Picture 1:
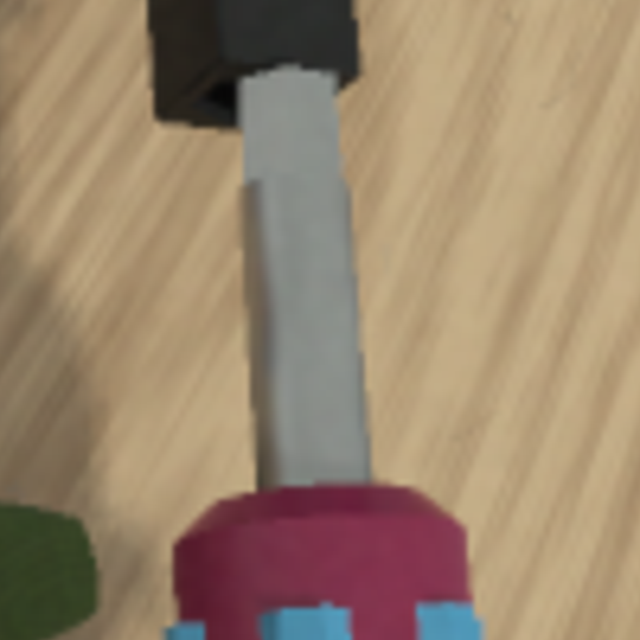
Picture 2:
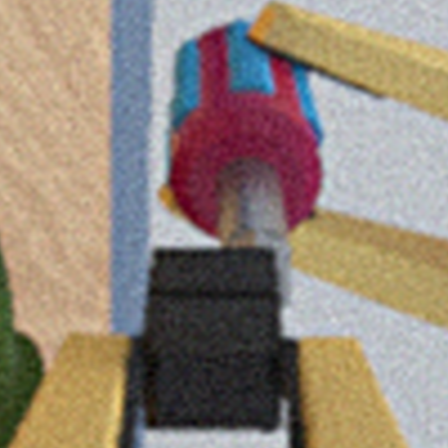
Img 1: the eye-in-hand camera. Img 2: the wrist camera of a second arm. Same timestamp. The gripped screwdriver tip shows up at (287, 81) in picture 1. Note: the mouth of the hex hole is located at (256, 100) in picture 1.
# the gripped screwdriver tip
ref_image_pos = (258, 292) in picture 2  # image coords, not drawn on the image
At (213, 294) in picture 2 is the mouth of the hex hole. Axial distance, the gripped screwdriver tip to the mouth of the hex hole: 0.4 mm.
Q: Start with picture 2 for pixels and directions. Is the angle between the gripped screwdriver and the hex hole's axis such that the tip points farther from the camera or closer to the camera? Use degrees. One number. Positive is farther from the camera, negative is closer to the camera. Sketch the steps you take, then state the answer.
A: Tip at (258, 292)
50 mm back along its center line: (244, 154)
If it were straight, that would be at (251, 149)
The difference has a component of 4.8 px farther from the camera
At about 5.76 px/mm, that's 4.8 / 5.76 = 0.8 mm
Its tail end leans asin(0.8 / 50) = 1° that way, so its tip points closer to the camera
=> -1
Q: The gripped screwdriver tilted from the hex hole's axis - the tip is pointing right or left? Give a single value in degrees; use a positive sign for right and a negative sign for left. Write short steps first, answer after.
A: Tip at (258, 292)
50 mm back along its center line: (244, 154)
If it were straight, that would be at (251, 149)
The difference has a component of 7.3 px left
At about 6.38 px/mm, that's 7.3 / 6.38 = 1.1 mm
Its tail end leans asin(1.1 / 50) = 1° that way, so its tip points right
=> +1
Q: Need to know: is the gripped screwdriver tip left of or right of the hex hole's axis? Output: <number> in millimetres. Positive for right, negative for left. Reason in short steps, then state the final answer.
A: Tip at (258, 292), hex hole at (213, 294)
Gap along the axis ≈ 0.4 mm
Pushed straight in, it lands at (259, 293)
Its miss has a component of 45.5 px right
Scale that way ≈ 8.12 px/mm
Offset = 45.5 / 8.12 = 5.6 mm
=> +5.6
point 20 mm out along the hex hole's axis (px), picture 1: (276, 316)
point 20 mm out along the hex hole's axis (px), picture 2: (214, 228)
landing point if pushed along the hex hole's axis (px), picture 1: (286, 76)
